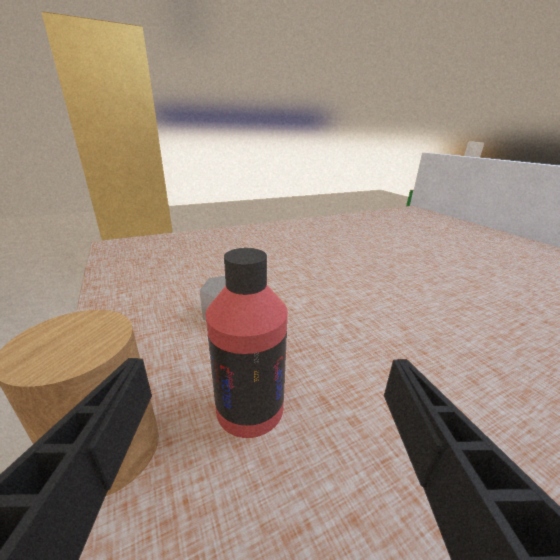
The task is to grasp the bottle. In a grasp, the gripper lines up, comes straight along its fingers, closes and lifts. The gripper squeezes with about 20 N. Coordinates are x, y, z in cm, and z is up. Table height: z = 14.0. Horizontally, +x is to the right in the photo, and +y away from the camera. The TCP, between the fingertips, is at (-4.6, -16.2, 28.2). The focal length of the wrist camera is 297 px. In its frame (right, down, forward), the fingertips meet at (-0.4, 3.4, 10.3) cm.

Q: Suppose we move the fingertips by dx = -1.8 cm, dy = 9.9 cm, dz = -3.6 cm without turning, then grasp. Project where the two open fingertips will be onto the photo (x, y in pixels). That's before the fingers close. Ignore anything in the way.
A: (187, 307) and (306, 308)

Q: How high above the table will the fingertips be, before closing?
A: 10.6 cm

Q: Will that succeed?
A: Yes.
